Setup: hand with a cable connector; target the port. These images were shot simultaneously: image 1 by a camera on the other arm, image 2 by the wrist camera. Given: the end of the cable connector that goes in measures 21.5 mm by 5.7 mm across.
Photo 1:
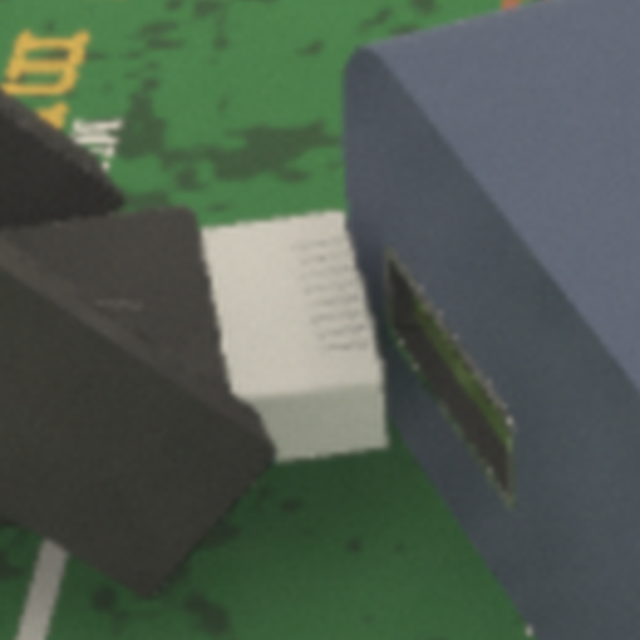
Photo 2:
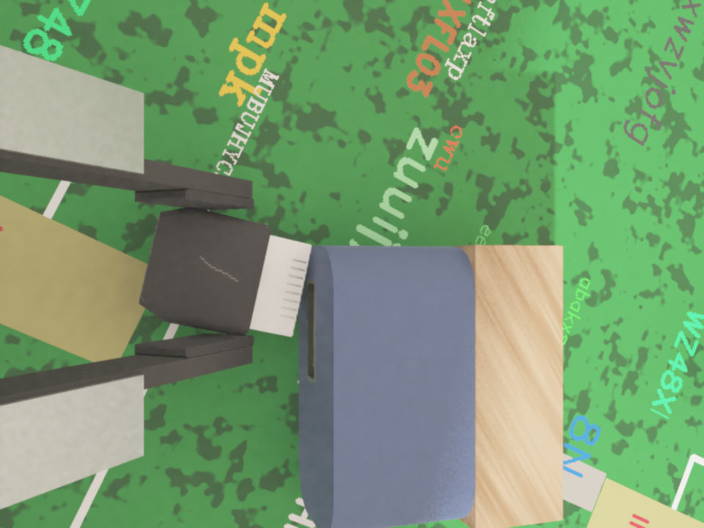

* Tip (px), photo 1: (366, 325)
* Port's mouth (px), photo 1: (448, 374)
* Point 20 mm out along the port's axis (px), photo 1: (162, 451)
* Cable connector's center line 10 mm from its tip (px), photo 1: (220, 345)
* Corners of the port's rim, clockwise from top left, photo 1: (388, 254), (509, 423), (511, 500), (392, 329)
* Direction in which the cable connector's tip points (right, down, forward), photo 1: [0.99, -0.13, -0.04]
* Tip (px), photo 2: (299, 290)
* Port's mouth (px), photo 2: (311, 330)
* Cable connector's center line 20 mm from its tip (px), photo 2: (214, 271)
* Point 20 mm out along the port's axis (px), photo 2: (223, 333)
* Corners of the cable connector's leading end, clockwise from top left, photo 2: (306, 245), (312, 245), (292, 337), (287, 334)
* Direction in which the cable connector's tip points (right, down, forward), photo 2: [0.93, 0.22, 0.30]
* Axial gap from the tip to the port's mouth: 2.4 mm
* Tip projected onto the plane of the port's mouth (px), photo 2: (309, 290)
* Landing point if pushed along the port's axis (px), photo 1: (399, 316)
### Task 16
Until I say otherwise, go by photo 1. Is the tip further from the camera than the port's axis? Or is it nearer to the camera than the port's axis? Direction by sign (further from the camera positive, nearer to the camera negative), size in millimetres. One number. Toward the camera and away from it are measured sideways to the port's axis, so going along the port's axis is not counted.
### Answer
8.1
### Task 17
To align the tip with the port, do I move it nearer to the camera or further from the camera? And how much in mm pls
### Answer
Nearer, 8.1 mm
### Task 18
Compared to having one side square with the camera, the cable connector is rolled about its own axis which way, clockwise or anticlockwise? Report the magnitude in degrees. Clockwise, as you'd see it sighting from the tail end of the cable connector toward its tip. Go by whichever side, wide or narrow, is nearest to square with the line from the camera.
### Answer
Clockwise, 34°
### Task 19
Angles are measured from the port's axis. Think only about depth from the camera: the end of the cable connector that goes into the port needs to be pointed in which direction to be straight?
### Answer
Away from the camera
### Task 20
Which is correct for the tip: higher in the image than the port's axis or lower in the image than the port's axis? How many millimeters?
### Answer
Higher, 4.6 mm
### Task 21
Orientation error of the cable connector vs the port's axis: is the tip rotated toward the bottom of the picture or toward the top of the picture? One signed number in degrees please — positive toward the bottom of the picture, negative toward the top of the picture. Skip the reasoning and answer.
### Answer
7
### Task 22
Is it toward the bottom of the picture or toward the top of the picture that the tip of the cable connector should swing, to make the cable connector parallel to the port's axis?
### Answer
Up
